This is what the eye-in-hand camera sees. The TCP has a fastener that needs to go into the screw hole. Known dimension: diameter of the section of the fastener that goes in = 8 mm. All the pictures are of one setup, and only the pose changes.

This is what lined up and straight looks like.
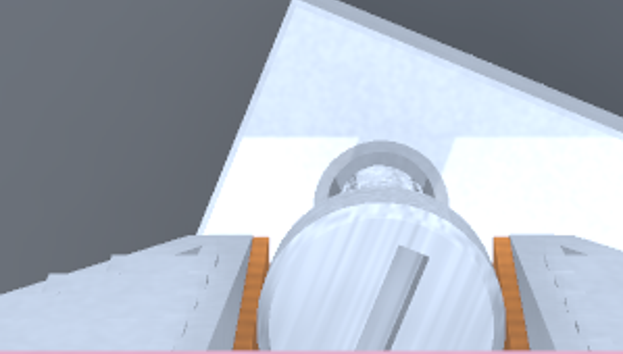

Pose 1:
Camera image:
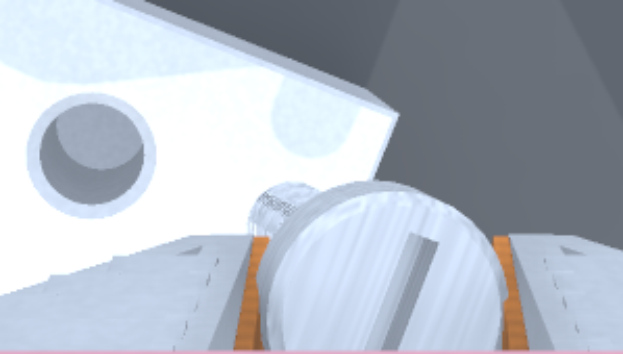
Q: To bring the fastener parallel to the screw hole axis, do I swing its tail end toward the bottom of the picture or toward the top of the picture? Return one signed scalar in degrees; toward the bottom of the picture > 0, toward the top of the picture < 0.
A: 3
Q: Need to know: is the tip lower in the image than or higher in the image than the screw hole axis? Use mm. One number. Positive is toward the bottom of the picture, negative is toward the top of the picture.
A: 4.7
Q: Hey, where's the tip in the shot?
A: (290, 226)
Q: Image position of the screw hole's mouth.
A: (91, 156)
